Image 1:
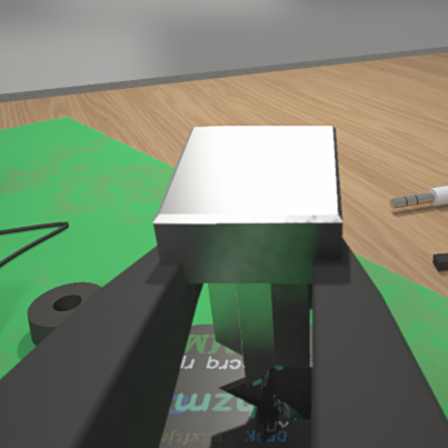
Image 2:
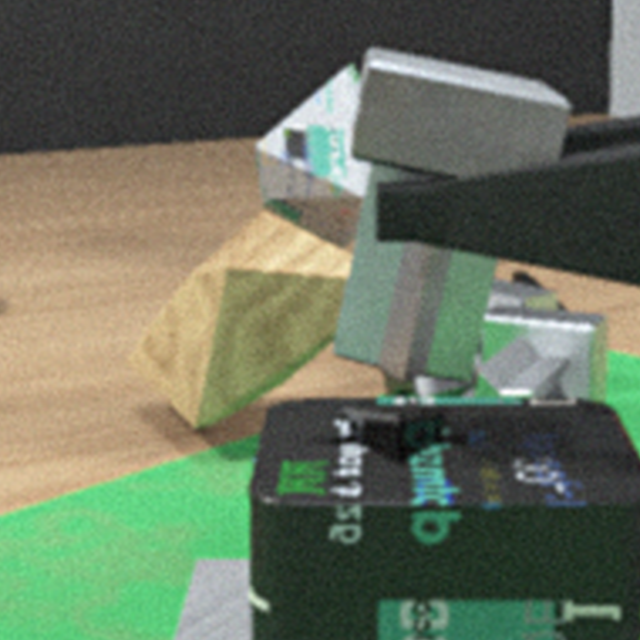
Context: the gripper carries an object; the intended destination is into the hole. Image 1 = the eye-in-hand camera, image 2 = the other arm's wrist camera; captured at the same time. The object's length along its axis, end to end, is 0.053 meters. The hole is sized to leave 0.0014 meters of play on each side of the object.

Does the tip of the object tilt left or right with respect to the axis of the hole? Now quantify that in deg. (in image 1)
right, 1 degree
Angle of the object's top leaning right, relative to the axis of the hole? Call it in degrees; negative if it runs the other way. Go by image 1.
-1
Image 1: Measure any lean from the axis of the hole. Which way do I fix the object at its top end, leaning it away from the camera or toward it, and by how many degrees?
Away from the camera, 12°
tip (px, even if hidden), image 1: [268, 343]
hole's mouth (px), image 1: [286, 388]
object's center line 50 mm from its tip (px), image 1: [257, 178]
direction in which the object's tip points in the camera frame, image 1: [0.00, 0.88, 0.47]
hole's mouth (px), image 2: [397, 431]
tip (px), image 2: [399, 364]
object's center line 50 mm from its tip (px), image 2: [459, 90]
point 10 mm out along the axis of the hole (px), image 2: [397, 379]
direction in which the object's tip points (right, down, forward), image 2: [-0.20, 0.97, 0.16]
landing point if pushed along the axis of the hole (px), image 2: [399, 439]
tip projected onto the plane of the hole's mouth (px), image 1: [269, 389]
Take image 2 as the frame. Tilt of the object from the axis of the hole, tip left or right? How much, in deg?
left, 12 degrees
